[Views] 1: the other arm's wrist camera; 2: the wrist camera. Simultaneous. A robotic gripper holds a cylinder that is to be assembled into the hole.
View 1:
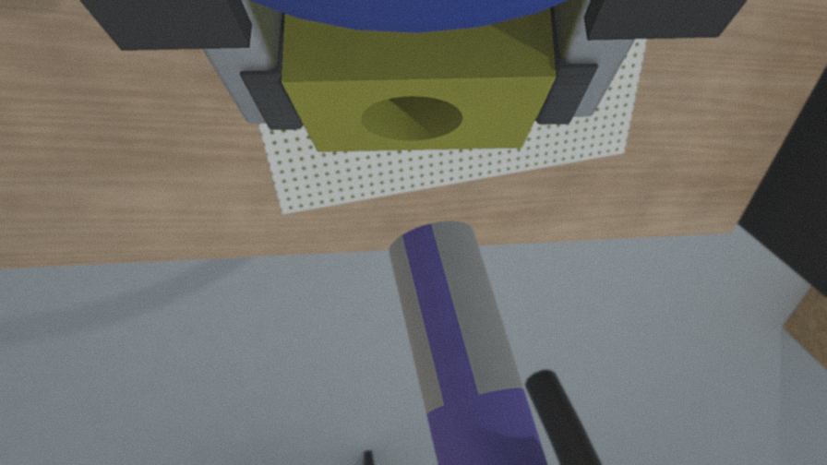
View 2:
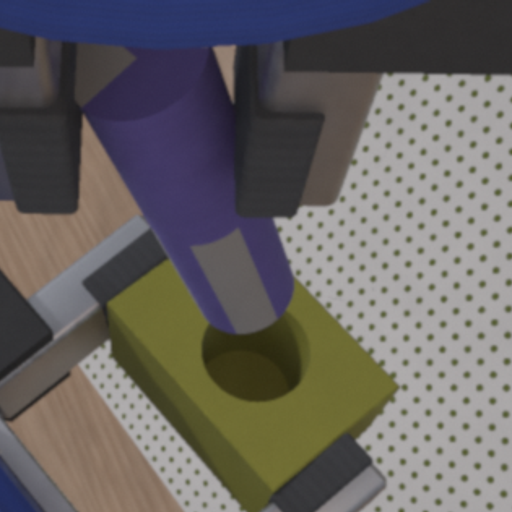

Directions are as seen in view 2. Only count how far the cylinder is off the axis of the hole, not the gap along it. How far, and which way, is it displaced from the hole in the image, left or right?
5.8 mm left
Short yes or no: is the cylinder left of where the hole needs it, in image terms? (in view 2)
Yes
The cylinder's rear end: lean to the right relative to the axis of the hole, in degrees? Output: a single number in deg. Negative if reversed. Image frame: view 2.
-17.6
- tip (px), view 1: (431, 243)
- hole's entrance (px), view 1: (411, 120)
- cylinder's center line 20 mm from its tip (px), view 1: (454, 328)
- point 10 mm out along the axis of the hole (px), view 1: (412, 158)
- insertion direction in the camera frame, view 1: [-0.01, -0.97, 0.24]
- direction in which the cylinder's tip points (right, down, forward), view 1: [-0.23, -0.87, 0.44]
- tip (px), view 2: (244, 288)
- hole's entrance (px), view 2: (255, 350)
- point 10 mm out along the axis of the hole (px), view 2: (261, 333)
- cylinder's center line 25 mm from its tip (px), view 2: (214, 224)
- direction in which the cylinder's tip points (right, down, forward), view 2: [0.29, 0.33, 0.90]
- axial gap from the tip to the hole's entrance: 31.7 mm
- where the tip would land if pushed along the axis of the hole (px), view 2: (229, 348)
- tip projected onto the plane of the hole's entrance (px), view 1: (428, 112)
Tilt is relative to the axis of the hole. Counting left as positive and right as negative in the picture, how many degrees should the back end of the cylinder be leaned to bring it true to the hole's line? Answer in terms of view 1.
12.5°
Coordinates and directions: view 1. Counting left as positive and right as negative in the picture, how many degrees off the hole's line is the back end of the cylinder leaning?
-12.5°
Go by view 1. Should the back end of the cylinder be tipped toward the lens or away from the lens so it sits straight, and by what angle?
Away from the lens, 13.0°
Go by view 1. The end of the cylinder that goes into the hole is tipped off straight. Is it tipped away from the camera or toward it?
away
